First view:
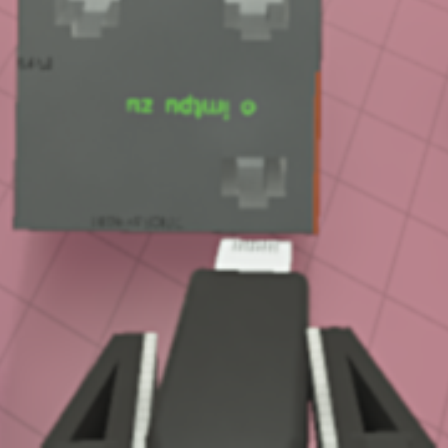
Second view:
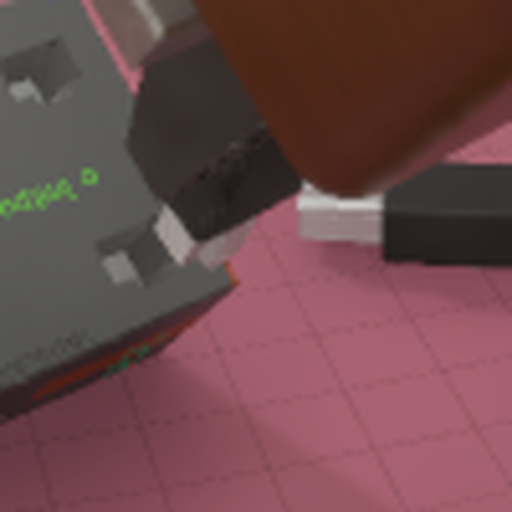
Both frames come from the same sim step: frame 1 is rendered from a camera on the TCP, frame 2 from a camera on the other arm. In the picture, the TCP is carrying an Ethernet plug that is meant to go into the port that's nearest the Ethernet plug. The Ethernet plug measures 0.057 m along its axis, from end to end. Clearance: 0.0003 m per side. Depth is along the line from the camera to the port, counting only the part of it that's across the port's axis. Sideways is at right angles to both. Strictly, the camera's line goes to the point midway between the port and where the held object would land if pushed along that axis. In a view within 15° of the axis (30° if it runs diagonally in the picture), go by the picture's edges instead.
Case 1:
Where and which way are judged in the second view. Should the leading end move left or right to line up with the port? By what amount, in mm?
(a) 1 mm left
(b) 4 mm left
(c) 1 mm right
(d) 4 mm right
b

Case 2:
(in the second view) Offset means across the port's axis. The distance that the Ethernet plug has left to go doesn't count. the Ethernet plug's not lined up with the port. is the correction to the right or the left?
to the left

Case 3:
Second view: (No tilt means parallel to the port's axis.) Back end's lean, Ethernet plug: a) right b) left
b

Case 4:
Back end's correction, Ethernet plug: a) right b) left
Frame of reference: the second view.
a

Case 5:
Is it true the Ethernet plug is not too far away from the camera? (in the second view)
Yes

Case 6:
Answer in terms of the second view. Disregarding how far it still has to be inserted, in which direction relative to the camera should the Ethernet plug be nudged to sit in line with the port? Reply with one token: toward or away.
away

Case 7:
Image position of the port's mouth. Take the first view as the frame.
x=253, y=176

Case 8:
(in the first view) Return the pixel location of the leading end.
x=256, y=261

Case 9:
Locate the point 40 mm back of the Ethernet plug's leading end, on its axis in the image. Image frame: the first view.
x=233, y=422

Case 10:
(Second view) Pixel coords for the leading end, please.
x=200, y=230

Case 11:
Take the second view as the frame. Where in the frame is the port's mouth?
x=137, y=249

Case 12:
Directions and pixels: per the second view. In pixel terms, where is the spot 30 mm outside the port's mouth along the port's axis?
x=218, y=169

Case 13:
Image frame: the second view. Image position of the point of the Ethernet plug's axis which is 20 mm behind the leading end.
x=236, y=166

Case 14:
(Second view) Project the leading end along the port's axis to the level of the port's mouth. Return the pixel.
x=152, y=276

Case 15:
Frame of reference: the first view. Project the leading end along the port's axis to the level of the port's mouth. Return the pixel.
x=252, y=201
